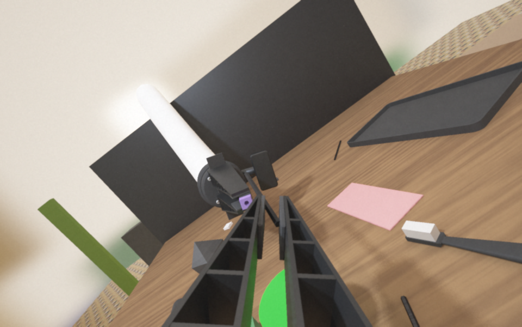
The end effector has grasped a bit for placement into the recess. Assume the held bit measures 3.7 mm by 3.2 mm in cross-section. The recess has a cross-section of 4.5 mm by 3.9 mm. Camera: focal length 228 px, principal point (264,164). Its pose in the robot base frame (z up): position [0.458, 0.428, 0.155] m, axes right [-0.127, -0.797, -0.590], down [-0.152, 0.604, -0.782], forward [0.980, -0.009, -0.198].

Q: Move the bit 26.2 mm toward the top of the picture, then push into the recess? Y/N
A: No. That move goes the wrong way. Swing the bit's tail end 10° to the left and 8° toward the top of the picture, pivoting on its tip. Twist it 18° anticlockwise, as seen from its tail end. Shift the bit 26.2 mm toward the bottom of the picture. Then push it straight in.
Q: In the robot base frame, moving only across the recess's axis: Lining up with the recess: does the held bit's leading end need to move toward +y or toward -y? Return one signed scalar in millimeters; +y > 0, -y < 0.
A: 15.5
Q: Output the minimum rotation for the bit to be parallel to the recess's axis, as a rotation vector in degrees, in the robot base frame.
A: [0, 13, -3]
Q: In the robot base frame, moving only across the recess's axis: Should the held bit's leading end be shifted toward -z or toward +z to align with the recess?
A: -z
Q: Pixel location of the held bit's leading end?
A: (246,173)
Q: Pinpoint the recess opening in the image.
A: (246,203)
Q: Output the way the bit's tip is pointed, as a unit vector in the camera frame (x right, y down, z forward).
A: [-0.25, -0.24, 0.94]
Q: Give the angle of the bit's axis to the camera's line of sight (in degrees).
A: 20°
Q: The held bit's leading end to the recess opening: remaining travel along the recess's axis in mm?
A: Unclear from this far: probably 1 to 22 mm. A closer look would help.
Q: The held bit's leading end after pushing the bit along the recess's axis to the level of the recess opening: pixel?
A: (246,172)
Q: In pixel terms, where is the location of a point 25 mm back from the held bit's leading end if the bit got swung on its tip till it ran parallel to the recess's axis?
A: (246,178)
